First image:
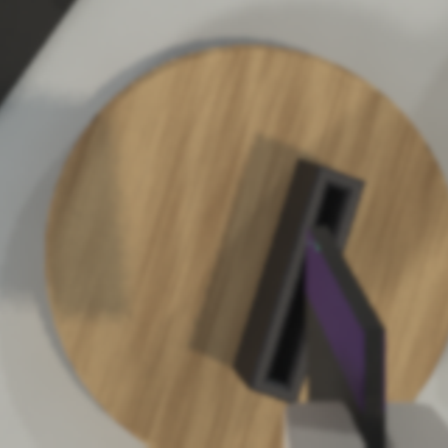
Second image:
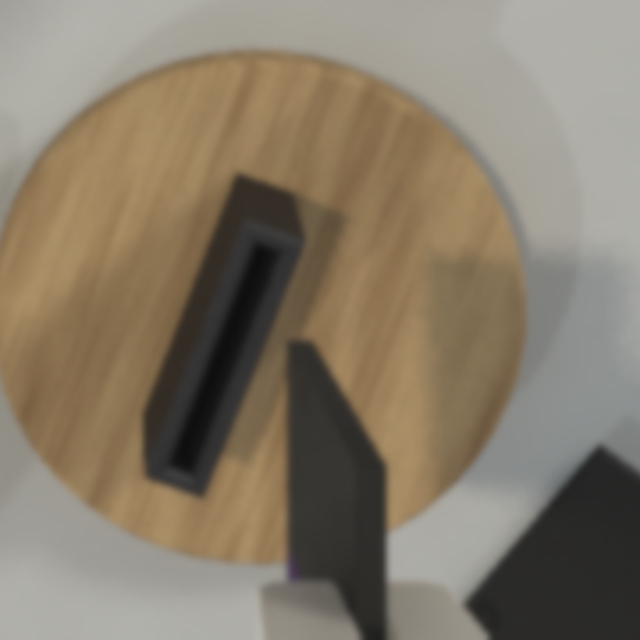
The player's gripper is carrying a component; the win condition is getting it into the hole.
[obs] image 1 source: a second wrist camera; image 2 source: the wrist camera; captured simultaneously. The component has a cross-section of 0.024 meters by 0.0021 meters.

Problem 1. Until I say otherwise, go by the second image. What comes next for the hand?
Tilt the component's back end 5° left and 9° away from the camera, pivoting on its leading end. Roll it 19° clockwise, as seen from its back end. Shift the component 4.9 mm left and 1.1 mm away from the camera. Then guide it straight in.
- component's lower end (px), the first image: (316, 340)
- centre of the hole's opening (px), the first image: (308, 284)
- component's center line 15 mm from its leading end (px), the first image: (340, 394)
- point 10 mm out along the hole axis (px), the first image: (326, 296)
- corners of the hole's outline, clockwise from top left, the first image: (329, 184), (348, 190), (287, 387), (268, 380)
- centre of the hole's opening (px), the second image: (224, 363)
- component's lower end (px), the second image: (299, 484)
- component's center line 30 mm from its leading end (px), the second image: (366, 634)
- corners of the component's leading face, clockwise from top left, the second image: (286, 338), (312, 338), (312, 630), (286, 630)
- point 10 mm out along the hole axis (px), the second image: (230, 411)
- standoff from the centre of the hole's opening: 26.8 mm
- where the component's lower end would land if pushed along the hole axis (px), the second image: (273, 345)
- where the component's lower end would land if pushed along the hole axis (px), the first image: (271, 301)
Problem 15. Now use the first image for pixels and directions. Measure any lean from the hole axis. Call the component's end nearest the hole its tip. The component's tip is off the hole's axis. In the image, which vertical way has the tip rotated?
Up
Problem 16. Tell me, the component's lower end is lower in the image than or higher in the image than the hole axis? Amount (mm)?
lower, 1.9 mm
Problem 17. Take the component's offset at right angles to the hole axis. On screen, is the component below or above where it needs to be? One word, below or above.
below
